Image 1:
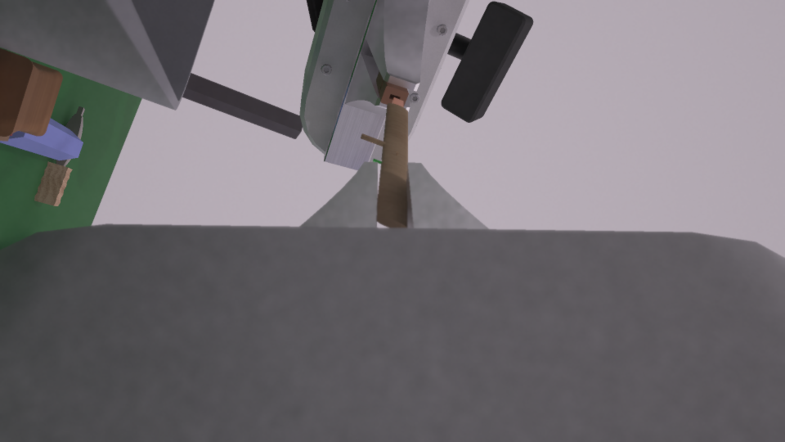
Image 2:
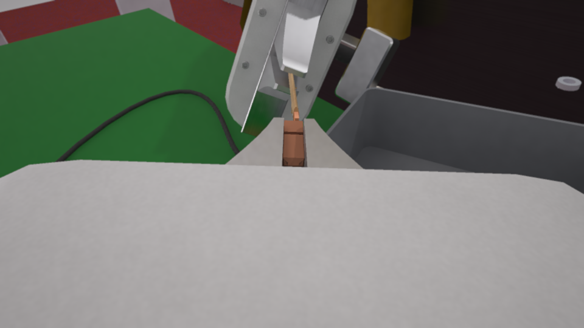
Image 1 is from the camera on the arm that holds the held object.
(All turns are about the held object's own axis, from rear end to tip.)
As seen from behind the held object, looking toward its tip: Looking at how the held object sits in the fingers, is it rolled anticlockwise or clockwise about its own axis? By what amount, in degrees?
clockwise, 20°

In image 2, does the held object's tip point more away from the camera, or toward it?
toward

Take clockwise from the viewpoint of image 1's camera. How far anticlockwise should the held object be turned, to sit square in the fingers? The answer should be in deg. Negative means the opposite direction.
20

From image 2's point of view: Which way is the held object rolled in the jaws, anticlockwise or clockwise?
anticlockwise
